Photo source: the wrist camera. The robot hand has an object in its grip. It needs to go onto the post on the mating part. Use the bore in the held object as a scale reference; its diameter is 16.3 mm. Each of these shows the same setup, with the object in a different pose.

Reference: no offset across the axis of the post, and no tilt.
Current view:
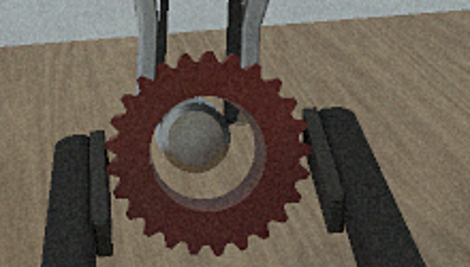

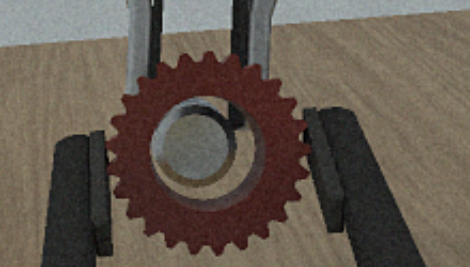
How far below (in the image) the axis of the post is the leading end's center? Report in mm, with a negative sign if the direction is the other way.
0.1
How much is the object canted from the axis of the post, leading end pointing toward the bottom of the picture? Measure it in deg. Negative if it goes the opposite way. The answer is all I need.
0
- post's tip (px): [195, 146]

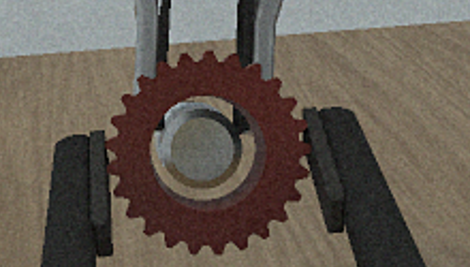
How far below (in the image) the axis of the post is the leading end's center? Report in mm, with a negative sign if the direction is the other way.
-0.4
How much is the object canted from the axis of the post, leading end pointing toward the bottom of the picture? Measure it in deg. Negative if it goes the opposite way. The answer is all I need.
0
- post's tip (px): [202, 149]

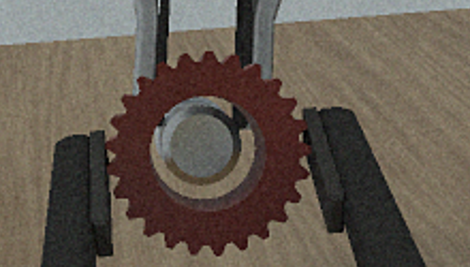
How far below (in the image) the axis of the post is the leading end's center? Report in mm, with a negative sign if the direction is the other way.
0.0
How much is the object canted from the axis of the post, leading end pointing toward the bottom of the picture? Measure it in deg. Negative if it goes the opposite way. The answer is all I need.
0
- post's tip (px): [201, 145]
